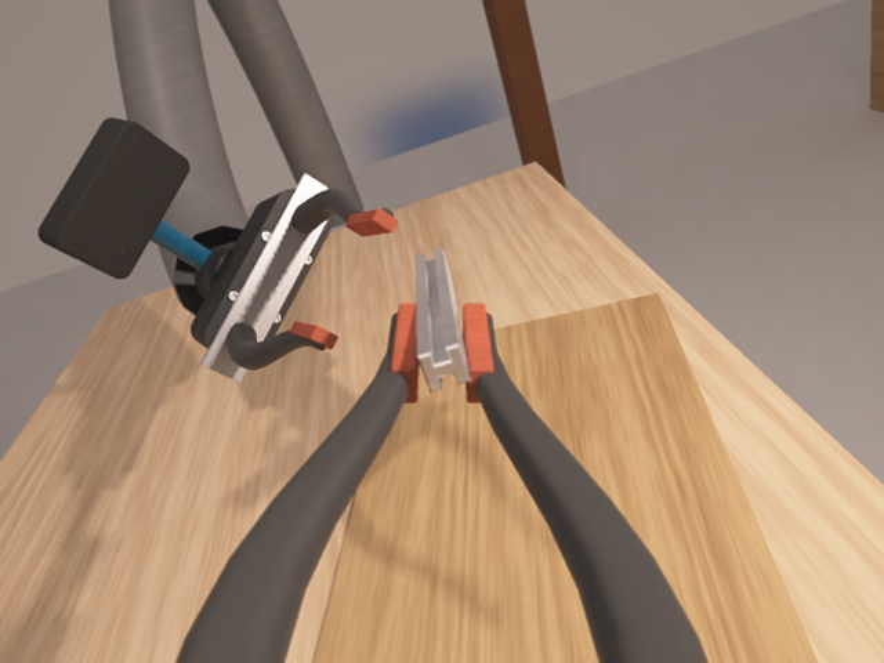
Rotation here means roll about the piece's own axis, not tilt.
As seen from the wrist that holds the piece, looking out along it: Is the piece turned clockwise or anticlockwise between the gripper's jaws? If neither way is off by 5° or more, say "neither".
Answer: Anticlockwise

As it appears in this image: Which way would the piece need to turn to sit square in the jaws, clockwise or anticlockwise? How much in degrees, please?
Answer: Clockwise, 17°

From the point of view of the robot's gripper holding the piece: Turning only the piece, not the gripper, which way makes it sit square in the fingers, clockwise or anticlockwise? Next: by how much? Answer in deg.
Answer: Clockwise, 17°

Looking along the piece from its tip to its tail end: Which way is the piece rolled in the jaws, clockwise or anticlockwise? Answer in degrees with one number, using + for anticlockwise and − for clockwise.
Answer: -17
